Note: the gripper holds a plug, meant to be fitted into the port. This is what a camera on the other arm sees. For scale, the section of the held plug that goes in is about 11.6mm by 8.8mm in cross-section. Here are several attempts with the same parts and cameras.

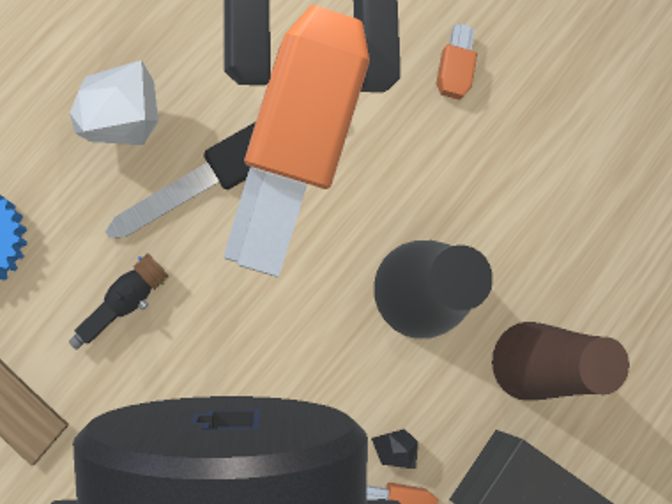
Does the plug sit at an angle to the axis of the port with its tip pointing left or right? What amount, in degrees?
Left, 18 degrees
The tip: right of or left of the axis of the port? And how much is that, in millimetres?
Right, 4 mm
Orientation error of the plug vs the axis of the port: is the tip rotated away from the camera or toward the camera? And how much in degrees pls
Away, 7 degrees
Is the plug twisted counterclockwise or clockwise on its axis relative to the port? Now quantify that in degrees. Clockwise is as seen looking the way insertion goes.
Counterclockwise, 4 degrees
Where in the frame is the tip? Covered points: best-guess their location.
(256, 266)
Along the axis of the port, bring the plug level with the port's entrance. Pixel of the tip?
(258, 418)
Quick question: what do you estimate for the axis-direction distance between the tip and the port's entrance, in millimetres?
25 mm

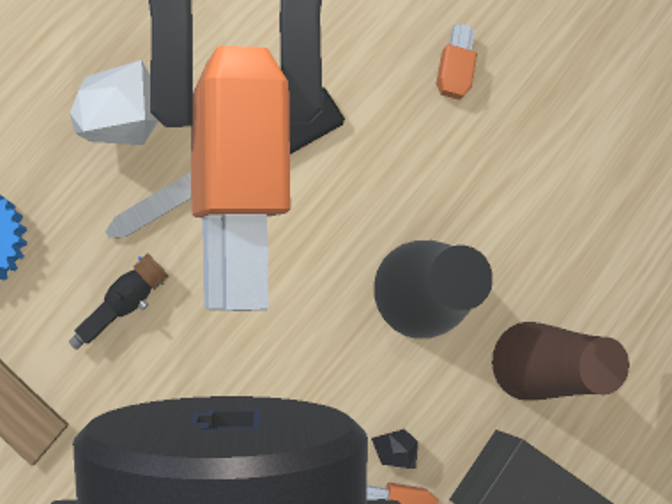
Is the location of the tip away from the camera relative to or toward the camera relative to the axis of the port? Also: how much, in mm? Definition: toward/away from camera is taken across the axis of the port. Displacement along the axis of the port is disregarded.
Away, 1 mm
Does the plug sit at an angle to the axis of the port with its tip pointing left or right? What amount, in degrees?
0 degrees
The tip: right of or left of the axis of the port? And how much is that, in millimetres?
Right, 2 mm
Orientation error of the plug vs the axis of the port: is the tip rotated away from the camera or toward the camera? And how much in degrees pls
0 degrees
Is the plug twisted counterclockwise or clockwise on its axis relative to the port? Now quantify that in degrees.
Counterclockwise, 14 degrees
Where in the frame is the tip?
(240, 308)
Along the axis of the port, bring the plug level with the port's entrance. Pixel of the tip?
(242, 417)
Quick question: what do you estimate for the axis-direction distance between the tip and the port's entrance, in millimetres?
18 mm

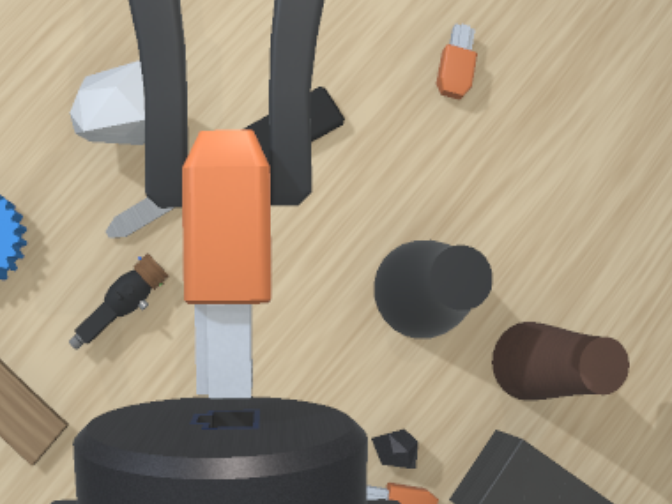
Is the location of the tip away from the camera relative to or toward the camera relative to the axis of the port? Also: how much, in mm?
0 mm
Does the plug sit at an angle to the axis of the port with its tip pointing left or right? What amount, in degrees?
0 degrees
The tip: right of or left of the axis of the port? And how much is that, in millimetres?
0 mm
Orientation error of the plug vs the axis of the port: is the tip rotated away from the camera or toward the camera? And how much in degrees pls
0 degrees
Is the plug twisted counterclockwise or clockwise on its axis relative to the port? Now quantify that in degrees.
0 degrees
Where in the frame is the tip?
(231, 392)
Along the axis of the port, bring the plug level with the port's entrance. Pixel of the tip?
(232, 419)
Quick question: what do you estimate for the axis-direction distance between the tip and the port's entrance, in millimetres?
4 mm

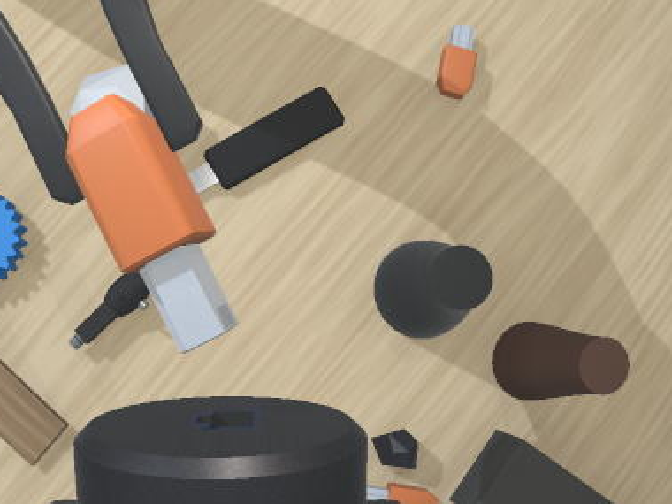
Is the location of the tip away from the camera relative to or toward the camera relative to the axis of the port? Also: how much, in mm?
Toward, 1 mm
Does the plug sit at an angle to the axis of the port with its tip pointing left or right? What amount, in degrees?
Right, 26 degrees
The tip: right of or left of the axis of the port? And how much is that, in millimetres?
Left, 3 mm
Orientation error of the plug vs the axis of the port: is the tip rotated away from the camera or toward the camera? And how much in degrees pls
Toward, 4 degrees
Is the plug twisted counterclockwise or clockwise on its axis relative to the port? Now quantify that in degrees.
Clockwise, 9 degrees
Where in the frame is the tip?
(214, 337)
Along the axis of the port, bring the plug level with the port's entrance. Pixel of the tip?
(216, 420)
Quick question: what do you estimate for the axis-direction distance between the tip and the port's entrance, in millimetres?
14 mm

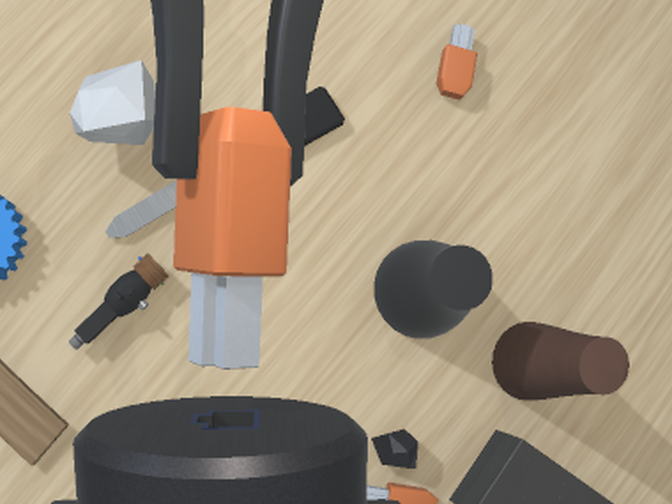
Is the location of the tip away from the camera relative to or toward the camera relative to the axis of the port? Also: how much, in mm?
Away, 4 mm
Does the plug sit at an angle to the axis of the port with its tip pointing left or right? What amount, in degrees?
Left, 3 degrees
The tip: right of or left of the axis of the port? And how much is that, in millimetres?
Left, 1 mm
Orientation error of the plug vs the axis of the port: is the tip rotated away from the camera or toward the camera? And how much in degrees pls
Away, 1 degree
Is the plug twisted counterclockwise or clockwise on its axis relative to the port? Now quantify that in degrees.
Counterclockwise, 31 degrees
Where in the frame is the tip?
(224, 362)
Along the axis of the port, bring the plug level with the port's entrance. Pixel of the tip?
(225, 413)
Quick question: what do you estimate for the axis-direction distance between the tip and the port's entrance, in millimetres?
9 mm
